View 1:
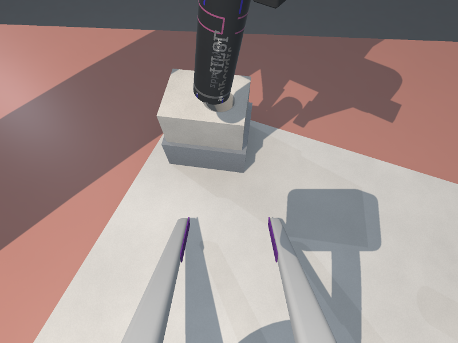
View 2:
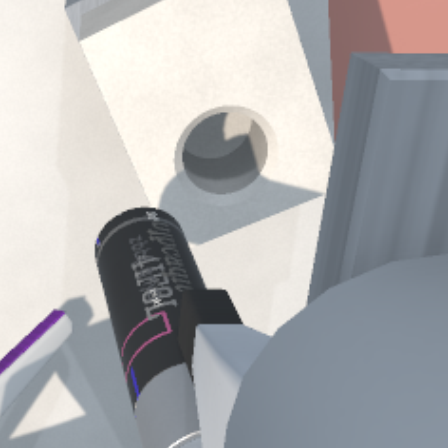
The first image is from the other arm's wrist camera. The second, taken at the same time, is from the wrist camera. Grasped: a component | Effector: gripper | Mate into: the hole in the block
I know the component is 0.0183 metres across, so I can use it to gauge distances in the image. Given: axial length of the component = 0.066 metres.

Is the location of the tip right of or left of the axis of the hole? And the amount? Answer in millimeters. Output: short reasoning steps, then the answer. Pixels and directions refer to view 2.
Tip at (139, 246), hole at (225, 157)
Gap along the axis ≈ 27.8 mm
Pushed straight in, it lands at (134, 196)
Its miss has a component of 97.7 px left
Scale that way ≈ 4.55 px/mm
Offset = 97.7 / 4.55 = 21.5 mm
Answer: Left, 21.5 mm

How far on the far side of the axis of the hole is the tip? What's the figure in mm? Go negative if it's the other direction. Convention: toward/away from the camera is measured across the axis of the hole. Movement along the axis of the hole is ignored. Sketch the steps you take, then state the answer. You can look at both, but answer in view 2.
View 2: tip at (139, 246), hole at (225, 157)
View 1: tip at (211, 91), hole at (220, 98)
Let g be the gap along the axis, d the offset away from view 2's camera, and s the offset to the right in view 2
s ≈ -21.5 mm
In view 2 it looks 10.0 mm out along the axis: 0.35 g + 0.93 d + 0.14 s = 10.0
In view 1 it looks 3.4 mm out along the axis: 0.68 g - 0.25 d + 0.69 s = 3.4
Solving: g = 28.1 mm, d = 3.4 mm
Answer: 3.4

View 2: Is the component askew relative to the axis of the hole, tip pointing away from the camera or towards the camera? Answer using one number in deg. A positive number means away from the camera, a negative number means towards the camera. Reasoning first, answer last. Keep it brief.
If it were straight, the component would be seen about 24° from end-on
It's seen about 32° from end-on
Its rear end leans 32 - 24 = 8° away from the camera, so its tip points towards the camera
Answer: -8

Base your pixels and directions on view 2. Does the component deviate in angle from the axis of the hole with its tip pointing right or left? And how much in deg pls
Left, 6 degrees
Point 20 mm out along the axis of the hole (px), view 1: (219, 73)
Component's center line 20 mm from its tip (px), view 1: (216, 56)
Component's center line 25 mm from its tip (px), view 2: (162, 317)
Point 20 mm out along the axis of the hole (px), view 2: (237, 189)
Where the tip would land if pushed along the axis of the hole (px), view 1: (214, 125)

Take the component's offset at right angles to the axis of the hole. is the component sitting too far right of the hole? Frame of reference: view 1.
no

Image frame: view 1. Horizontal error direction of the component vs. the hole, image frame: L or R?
L

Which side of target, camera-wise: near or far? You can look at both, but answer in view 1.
Near.

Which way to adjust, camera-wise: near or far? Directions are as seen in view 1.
Far.
